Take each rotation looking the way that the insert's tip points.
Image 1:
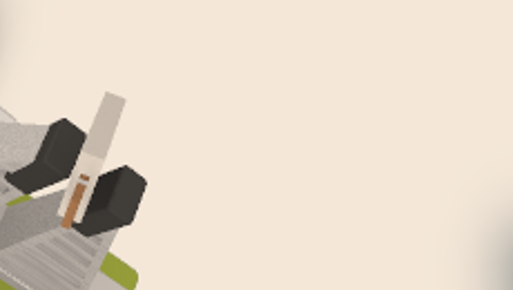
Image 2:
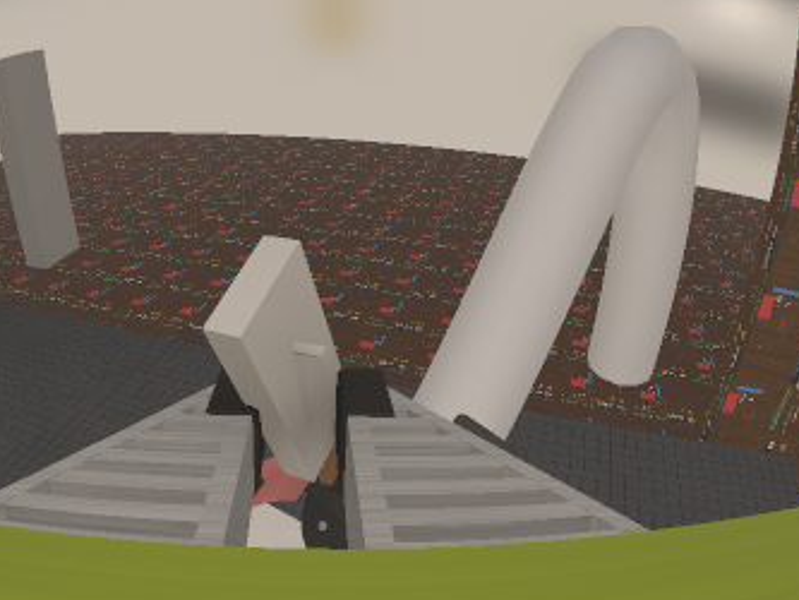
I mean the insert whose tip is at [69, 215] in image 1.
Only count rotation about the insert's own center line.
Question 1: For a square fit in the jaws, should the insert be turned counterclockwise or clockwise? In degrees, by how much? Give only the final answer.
24.0° counterclockwise
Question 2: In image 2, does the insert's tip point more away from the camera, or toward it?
Away
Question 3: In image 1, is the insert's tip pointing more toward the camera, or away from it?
Toward
